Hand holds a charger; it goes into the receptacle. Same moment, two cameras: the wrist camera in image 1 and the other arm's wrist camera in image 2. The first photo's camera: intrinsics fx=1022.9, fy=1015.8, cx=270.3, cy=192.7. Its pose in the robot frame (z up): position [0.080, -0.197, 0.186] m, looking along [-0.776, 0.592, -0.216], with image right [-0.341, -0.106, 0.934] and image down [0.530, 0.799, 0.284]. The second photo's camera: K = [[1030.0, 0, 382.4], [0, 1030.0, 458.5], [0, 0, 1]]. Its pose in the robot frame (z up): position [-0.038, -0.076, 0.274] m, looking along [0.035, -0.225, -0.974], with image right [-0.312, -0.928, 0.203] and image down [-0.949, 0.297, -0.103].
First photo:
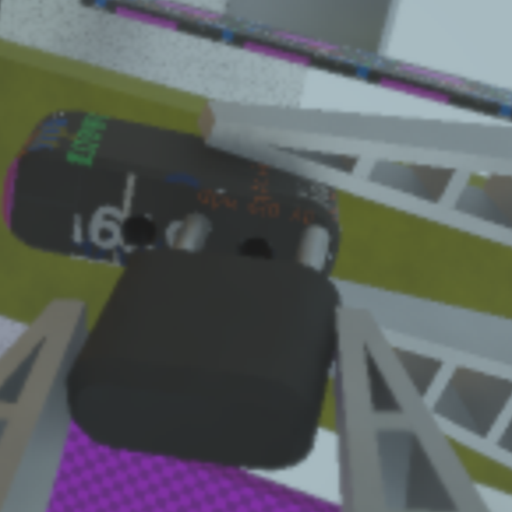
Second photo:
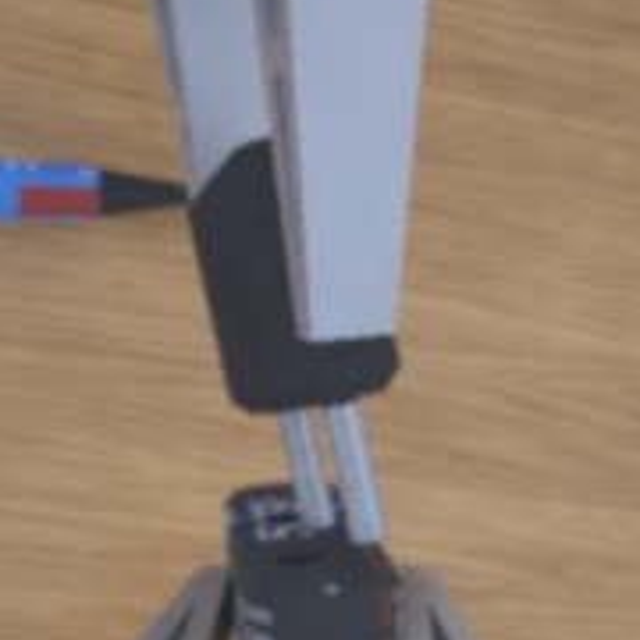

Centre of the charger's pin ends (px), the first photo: [256, 229]
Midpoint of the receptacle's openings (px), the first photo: [196, 242]
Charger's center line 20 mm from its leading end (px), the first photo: [228, 305]
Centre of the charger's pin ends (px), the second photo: [343, 534]
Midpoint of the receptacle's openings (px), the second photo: [291, 535]
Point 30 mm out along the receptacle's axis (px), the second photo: [275, 299]
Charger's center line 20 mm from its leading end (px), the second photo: [307, 371]
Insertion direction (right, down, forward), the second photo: [0.05, 0.98, 0.21]
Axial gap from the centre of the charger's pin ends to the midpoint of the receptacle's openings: 2.1 mm
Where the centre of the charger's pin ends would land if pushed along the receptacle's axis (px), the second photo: [344, 551]
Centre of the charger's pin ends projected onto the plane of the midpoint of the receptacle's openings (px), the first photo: [256, 223]
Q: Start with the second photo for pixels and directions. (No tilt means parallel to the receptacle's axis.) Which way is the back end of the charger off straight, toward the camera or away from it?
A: Away from the camera, by 7°.
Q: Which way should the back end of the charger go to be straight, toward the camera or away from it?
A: Toward the camera, by 7°.
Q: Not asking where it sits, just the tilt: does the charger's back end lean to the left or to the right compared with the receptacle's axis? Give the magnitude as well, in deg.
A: 9° left
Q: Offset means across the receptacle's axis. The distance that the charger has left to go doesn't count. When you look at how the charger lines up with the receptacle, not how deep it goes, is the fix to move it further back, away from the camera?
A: Yes
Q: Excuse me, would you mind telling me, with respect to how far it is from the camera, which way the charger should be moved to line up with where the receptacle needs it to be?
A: Farther from the camera
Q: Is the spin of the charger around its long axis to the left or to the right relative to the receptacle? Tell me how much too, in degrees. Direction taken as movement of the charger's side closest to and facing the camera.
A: 11° right
